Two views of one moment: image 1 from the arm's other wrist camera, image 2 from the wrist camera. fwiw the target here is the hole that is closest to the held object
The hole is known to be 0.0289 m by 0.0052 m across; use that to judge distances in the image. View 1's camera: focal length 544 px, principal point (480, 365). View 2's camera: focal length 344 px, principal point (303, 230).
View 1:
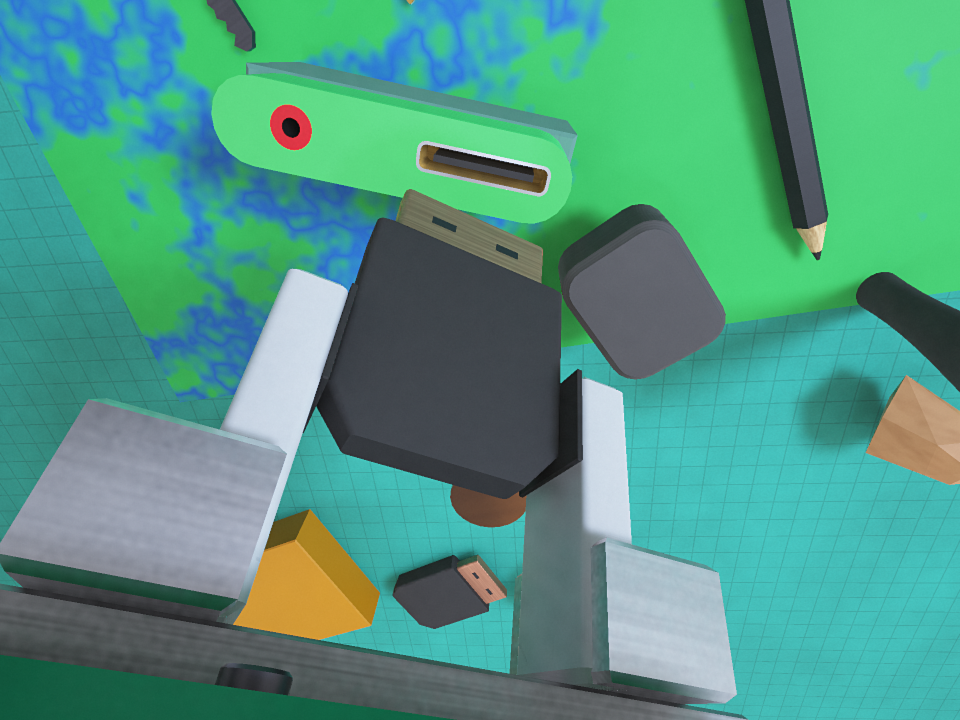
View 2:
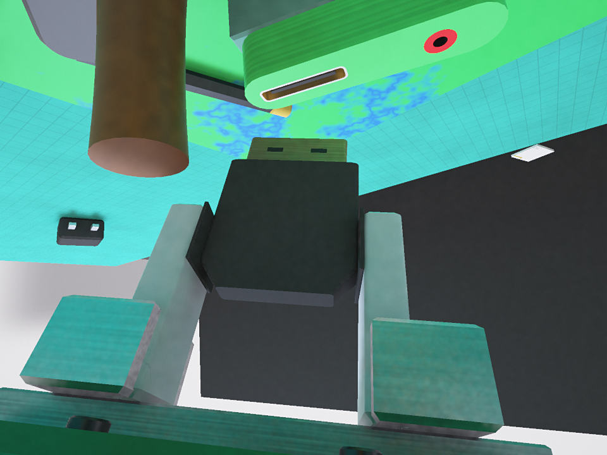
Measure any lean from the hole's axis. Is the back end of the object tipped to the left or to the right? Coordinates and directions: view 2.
left
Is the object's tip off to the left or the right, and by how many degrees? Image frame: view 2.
The right, 9°
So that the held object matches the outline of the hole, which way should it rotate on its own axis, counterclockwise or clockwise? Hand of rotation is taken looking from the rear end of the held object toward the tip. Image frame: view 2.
counterclockwise
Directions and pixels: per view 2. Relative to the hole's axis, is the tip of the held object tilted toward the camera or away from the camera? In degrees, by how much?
away, 23°
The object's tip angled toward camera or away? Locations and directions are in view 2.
away
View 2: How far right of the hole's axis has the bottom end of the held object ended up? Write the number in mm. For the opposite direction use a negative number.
-2.9
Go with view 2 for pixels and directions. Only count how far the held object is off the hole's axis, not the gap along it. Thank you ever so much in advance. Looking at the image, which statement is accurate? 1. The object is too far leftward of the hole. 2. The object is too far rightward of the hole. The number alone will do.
1
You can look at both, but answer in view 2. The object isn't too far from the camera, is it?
No, it isn't.
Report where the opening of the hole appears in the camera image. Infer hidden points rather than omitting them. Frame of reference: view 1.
(483, 169)
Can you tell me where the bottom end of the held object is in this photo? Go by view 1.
(473, 227)
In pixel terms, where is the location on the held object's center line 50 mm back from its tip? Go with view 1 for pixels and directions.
(435, 467)
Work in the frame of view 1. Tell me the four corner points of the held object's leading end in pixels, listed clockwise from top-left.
(407, 186), (545, 248), (532, 264), (398, 205)
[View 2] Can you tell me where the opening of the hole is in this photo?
(302, 85)
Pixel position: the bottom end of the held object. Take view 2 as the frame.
(299, 144)
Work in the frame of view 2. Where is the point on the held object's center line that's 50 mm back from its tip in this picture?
(274, 295)
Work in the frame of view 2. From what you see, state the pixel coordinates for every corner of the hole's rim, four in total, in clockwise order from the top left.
(260, 93), (342, 66), (346, 76), (267, 101)
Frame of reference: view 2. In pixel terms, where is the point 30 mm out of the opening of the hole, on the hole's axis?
(311, 168)
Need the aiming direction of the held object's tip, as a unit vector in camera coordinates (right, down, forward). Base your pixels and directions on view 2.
[0.10, -0.81, 0.58]
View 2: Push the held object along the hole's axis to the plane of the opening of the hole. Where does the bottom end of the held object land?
(292, 74)
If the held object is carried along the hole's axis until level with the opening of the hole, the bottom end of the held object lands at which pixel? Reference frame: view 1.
(482, 199)
